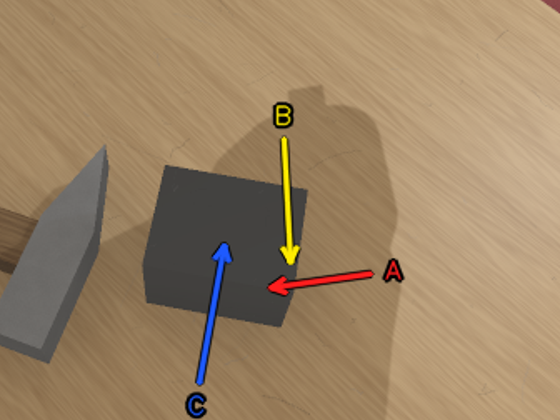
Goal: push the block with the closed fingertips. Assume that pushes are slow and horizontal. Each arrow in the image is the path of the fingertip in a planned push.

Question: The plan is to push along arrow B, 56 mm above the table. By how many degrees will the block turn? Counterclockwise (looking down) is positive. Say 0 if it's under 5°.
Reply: -44
